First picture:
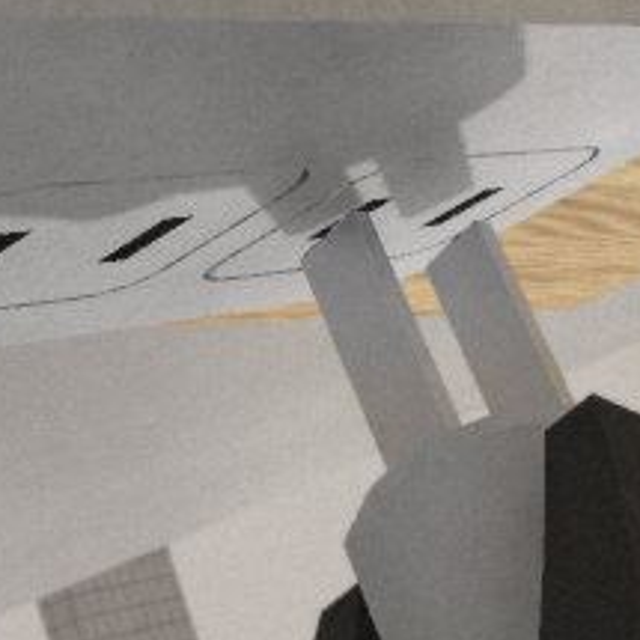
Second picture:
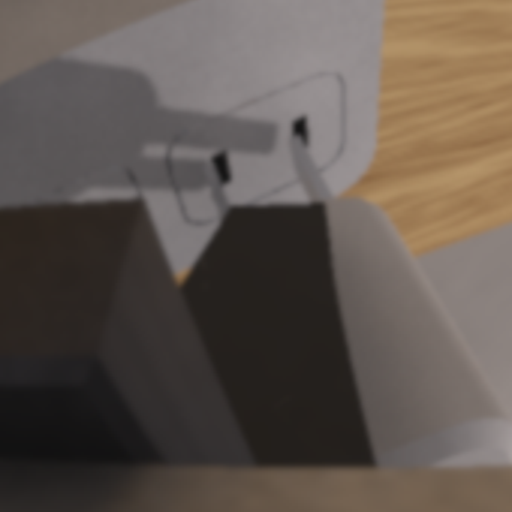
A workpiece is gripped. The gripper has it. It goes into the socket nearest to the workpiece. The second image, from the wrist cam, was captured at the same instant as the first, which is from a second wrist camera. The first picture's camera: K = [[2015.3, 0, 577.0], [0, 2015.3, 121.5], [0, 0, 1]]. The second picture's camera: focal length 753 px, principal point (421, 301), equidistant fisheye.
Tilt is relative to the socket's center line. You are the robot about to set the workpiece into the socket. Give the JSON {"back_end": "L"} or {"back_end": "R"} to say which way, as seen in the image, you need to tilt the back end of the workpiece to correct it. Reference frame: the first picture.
{"back_end": "L"}

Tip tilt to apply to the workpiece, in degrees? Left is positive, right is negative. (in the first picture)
-4°

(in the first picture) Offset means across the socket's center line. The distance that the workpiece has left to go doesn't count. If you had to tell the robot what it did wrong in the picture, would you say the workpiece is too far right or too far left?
I'd say it's too far left.

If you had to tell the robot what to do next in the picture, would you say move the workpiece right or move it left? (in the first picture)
I'd say move it right.

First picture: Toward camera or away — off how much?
1.4 mm toward the camera.

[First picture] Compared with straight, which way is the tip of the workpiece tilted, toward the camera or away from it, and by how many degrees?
Away from the camera, 14°
